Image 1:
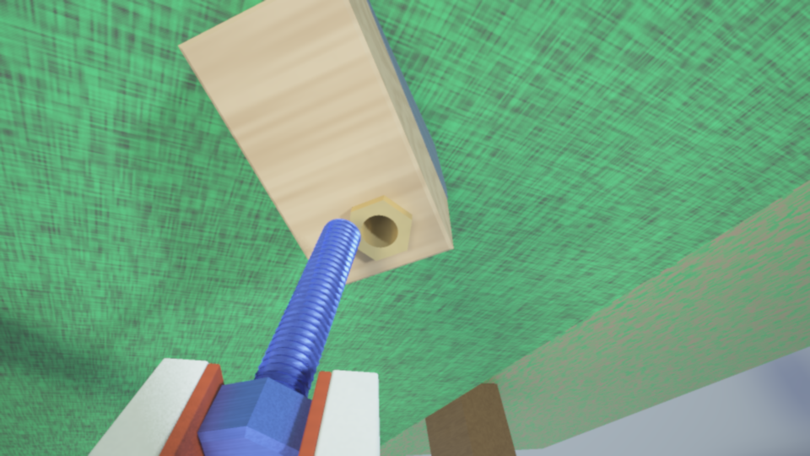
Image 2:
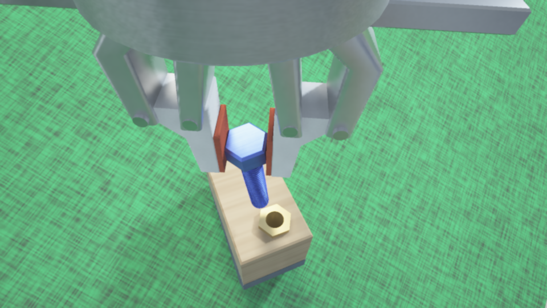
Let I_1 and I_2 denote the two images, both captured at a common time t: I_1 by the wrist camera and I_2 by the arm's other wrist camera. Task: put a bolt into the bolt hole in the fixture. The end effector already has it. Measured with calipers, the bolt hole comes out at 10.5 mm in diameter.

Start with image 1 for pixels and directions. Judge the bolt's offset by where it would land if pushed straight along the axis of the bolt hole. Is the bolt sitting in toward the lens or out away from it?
in
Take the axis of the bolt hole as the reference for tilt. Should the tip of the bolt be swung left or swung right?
It should be swung left.
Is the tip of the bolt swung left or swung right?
It's swung right.
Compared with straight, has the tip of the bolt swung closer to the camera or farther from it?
closer
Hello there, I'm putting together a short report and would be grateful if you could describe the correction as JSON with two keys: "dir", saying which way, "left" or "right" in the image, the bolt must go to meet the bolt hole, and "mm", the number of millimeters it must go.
{"dir": "right", "mm": 9.5}
